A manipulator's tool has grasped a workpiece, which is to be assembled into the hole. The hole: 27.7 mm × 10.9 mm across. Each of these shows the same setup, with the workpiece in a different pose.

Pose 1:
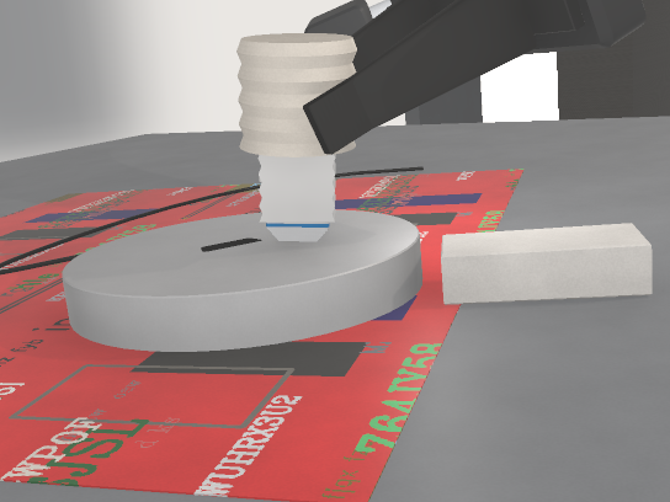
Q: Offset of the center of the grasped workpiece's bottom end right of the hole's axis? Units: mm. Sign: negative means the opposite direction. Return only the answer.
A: 29.5

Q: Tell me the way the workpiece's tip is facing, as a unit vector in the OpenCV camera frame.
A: [0.02, 0.94, 0.34]

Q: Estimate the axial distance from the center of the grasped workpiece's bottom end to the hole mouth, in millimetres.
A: 1.2 mm

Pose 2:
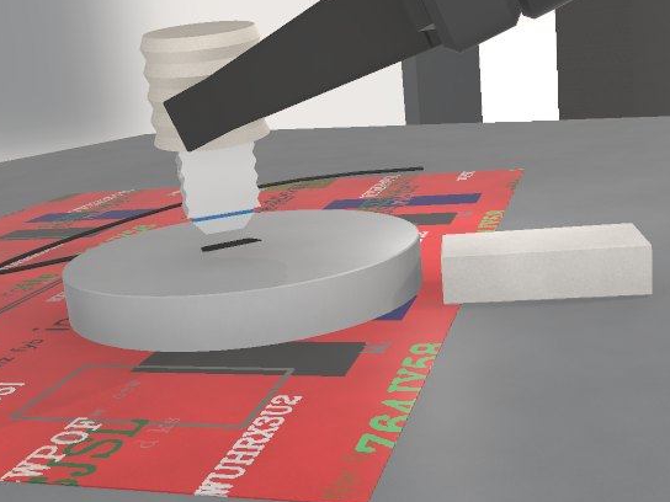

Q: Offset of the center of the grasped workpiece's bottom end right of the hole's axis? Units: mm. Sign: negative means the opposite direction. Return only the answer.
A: -1.6

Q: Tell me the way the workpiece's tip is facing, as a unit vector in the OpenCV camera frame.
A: [0.09, 0.92, 0.38]

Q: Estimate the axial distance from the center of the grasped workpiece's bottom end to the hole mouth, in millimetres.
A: 8.6 mm

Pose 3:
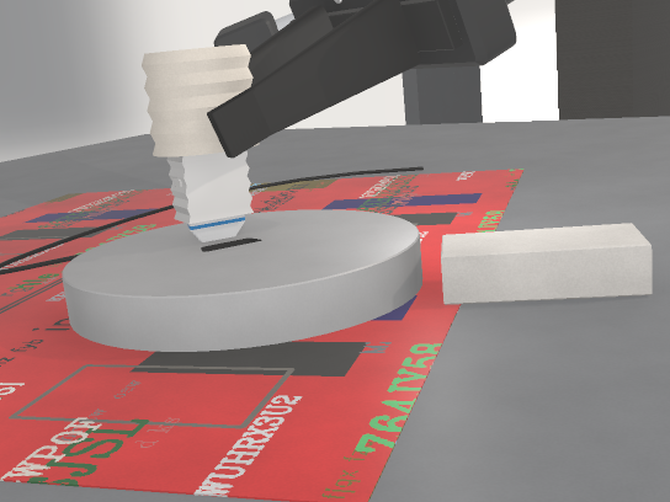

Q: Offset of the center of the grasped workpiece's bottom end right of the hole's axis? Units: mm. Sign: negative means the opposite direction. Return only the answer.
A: -5.4

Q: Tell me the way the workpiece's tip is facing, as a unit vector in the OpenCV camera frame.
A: [0.09, 0.97, 0.23]

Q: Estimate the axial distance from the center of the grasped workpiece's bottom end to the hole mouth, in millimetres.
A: 0.6 mm

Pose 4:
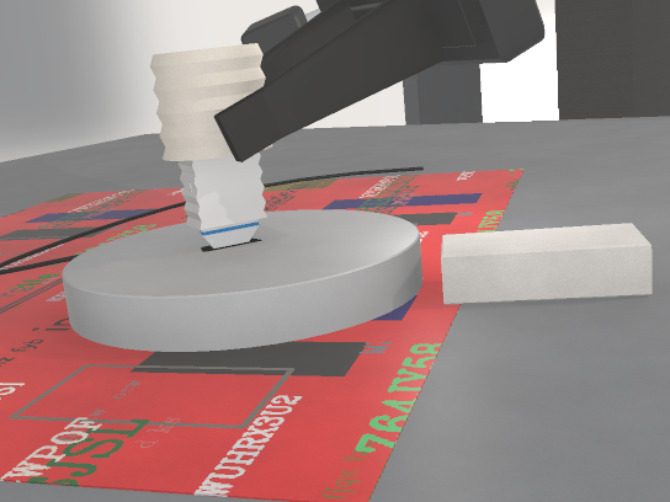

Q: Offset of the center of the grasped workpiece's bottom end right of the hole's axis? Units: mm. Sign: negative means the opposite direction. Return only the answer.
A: 0.0

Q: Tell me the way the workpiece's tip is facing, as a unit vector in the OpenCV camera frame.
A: [0.11, 0.96, 0.24]

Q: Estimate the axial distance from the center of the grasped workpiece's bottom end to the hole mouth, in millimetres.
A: 0.1 mm

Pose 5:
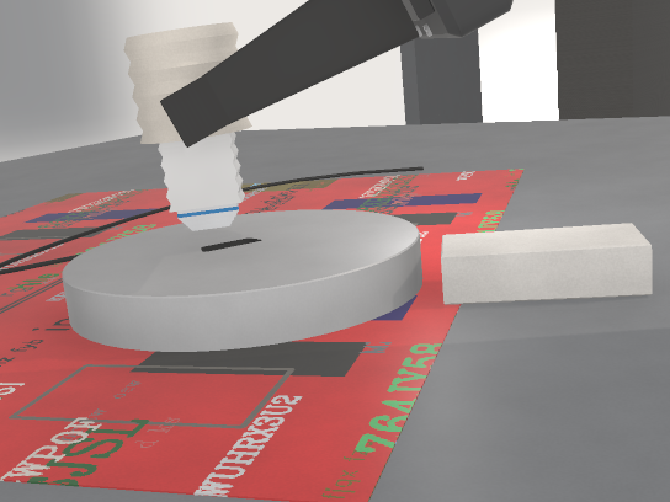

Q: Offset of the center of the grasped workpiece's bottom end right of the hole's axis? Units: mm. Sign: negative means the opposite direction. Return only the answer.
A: -6.6

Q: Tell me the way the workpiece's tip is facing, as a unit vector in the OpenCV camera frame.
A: [0.14, 0.96, 0.24]

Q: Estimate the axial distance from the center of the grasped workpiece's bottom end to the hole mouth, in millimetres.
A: 8.6 mm

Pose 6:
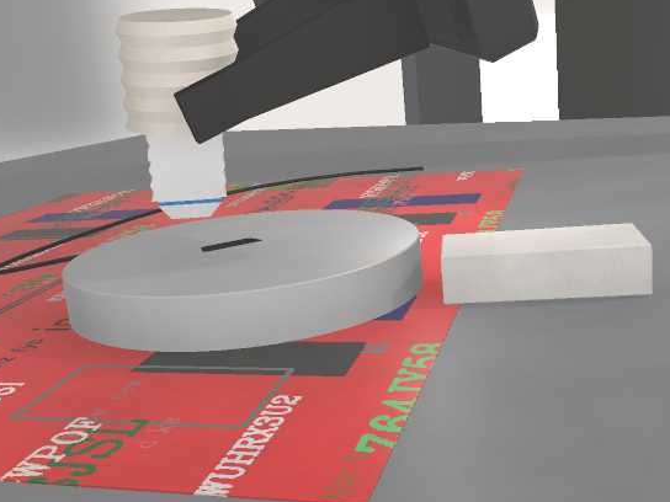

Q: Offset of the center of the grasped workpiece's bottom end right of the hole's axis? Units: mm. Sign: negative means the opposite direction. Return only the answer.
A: -14.7

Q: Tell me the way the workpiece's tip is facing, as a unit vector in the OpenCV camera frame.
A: [0.03, 0.92, 0.39]

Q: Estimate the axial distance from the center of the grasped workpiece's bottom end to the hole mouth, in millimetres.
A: 15.3 mm
